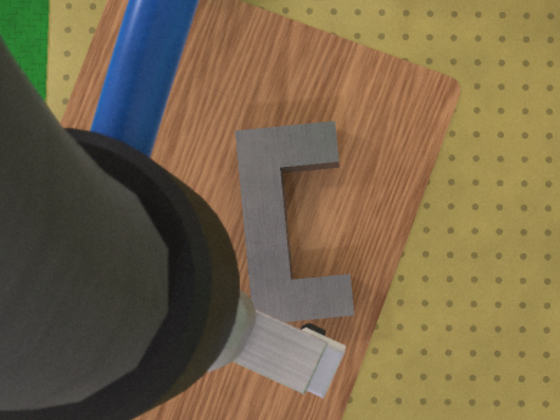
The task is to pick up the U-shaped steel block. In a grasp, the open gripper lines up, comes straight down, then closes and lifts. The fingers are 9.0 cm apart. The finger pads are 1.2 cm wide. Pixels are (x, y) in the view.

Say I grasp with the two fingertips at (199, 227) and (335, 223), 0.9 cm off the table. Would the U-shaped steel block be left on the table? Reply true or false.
false
